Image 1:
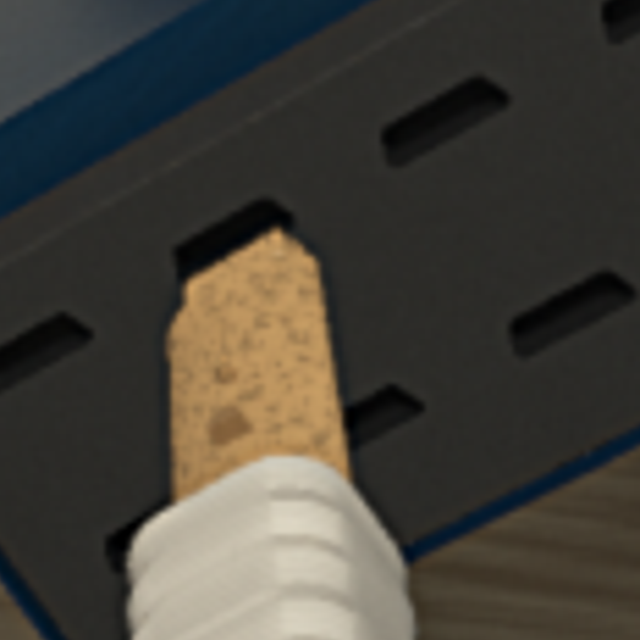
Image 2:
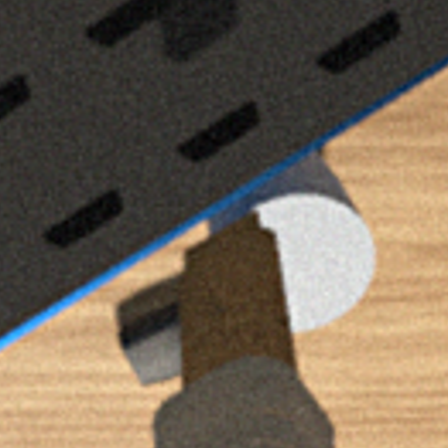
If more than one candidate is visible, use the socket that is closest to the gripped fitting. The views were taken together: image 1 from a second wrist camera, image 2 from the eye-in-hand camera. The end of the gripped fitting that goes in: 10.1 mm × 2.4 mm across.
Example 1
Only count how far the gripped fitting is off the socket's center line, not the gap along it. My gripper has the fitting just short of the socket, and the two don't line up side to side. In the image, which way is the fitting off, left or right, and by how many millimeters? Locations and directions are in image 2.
Left, 3 mm
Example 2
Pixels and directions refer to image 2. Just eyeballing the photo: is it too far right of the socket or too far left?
It's too far left.
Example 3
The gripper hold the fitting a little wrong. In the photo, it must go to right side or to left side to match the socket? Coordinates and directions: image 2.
Right side
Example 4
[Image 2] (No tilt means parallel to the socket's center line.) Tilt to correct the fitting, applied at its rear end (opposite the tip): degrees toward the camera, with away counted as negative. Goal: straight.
-5°
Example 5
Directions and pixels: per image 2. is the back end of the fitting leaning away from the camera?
no
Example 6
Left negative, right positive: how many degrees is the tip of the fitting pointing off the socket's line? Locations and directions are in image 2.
5°
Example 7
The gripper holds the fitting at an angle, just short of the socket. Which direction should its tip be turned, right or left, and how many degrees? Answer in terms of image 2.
Left, 5 degrees
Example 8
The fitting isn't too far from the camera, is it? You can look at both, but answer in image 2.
Yes, it is.
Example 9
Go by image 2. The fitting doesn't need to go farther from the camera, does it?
No, it doesn't.
